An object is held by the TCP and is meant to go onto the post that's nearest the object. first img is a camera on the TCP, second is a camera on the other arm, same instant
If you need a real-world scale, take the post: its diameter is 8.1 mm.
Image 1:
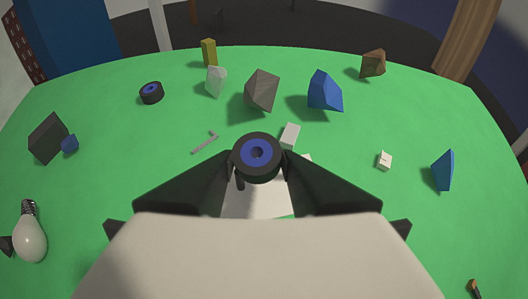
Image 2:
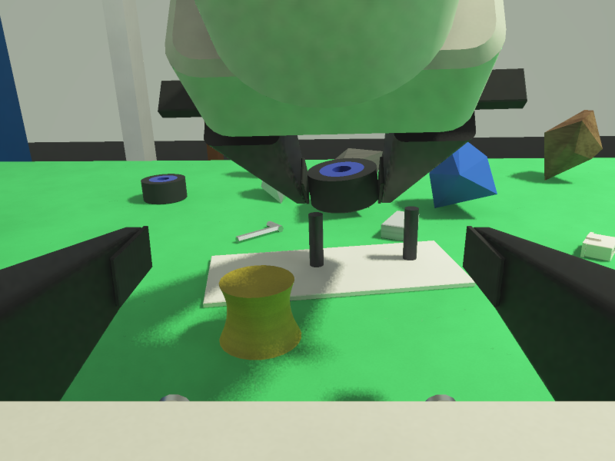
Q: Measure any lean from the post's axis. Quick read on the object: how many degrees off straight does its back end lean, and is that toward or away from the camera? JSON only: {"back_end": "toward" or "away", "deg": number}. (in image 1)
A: {"back_end": "toward", "deg": 5.4}
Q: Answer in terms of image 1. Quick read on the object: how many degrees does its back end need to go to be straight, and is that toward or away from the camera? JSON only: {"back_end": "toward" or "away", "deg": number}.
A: {"back_end": "away", "deg": 5.4}
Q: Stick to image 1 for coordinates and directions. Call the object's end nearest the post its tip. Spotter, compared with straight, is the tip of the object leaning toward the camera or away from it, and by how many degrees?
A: Away from the camera, 5.4°
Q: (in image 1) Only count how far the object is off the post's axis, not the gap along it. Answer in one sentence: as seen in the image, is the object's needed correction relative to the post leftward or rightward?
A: Its needed correction is leftward.
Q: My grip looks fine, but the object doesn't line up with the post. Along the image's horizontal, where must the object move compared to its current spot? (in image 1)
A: To the left of it.
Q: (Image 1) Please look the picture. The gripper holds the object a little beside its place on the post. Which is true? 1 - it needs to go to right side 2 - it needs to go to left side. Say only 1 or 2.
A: 2
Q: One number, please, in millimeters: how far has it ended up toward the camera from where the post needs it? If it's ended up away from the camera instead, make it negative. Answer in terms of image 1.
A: -2.4 mm
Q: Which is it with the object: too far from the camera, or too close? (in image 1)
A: Too far from the camera, 2.4 mm.
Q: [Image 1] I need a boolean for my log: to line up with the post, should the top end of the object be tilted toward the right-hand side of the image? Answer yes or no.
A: yes
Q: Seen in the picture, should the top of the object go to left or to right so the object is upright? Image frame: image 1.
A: right
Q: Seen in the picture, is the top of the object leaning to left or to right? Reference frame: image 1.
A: left
